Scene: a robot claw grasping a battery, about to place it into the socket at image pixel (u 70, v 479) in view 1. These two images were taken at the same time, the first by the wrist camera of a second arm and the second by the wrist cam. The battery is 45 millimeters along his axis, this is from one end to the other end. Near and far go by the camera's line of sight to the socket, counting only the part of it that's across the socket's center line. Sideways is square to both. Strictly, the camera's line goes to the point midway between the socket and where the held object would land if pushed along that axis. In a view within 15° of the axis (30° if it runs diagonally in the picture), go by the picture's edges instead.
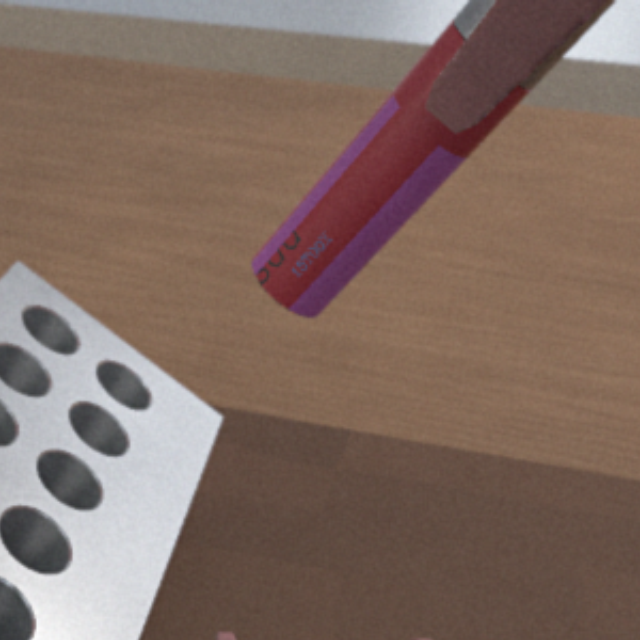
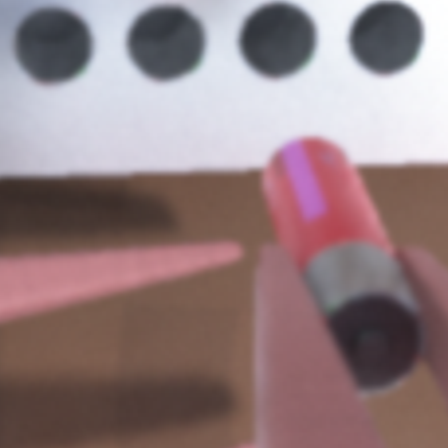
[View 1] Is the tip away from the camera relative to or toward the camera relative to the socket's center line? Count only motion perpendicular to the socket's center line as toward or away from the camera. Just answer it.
toward
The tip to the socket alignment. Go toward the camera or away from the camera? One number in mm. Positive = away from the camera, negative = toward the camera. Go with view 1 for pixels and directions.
3.1
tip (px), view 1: x=285, y=287
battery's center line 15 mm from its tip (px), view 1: x=371, y=189
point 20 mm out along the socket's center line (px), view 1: x=146, y=388
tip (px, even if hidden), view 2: x=308, y=178
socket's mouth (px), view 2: x=278, y=40
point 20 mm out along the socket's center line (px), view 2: x=303, y=80
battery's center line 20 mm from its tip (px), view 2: x=332, y=244
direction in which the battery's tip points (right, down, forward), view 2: [0.06, -0.27, 0.96]
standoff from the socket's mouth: 44.6 mm
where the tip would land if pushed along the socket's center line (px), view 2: x=251, y=72
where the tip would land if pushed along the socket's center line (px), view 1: x=87, y=511
